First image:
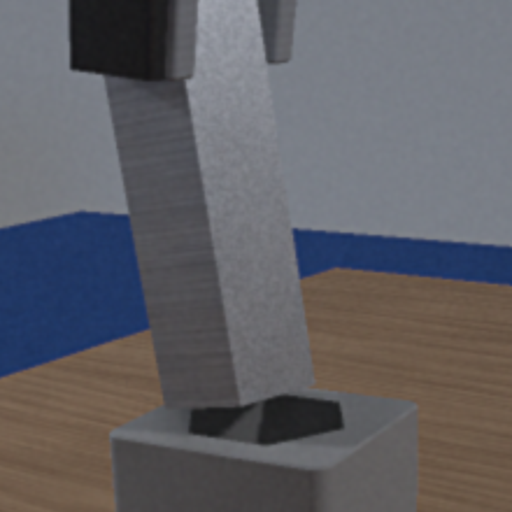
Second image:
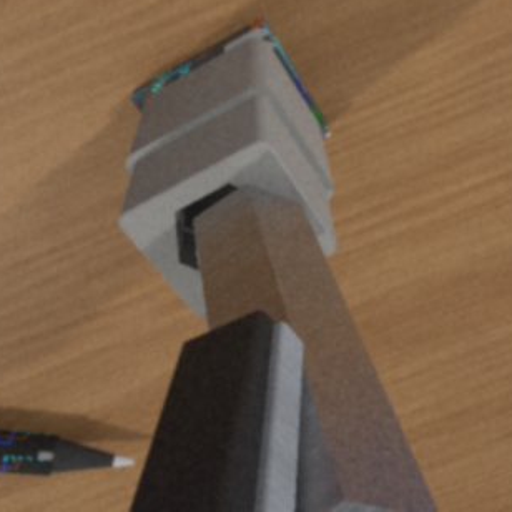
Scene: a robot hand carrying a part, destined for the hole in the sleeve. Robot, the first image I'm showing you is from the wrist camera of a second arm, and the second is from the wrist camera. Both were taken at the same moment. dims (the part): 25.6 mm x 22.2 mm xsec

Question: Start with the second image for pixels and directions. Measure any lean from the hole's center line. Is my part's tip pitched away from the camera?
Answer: Yes.
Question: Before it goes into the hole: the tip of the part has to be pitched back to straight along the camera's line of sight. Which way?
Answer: Toward the lens
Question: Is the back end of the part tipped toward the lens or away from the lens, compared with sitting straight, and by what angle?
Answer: Toward the lens, 4°
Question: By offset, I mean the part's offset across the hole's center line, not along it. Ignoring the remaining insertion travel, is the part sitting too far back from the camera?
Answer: No.
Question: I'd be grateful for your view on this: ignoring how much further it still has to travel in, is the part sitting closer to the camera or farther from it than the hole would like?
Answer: closer
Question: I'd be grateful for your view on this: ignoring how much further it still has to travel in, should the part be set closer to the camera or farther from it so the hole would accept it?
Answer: farther
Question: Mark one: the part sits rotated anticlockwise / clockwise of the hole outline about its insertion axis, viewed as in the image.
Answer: anticlockwise
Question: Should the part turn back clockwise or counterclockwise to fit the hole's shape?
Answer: clockwise
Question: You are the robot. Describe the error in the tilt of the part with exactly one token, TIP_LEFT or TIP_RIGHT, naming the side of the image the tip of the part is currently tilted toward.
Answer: TIP_LEFT
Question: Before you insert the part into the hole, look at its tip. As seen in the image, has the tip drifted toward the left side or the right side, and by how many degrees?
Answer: The left side, 8 degrees
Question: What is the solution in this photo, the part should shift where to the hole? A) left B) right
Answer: A
